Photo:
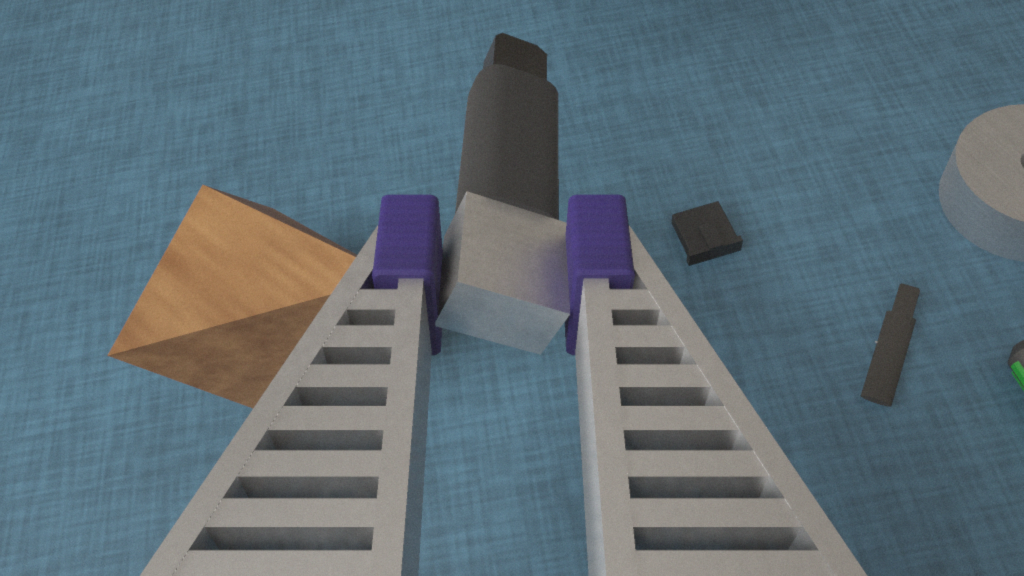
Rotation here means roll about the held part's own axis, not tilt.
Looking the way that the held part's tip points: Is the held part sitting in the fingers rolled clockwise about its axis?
Yes
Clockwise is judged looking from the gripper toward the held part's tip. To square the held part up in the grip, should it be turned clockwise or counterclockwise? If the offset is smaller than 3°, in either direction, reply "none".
Counterclockwise
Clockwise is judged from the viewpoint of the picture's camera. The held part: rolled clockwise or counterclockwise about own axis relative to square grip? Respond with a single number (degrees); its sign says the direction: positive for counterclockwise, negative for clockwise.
-21.5
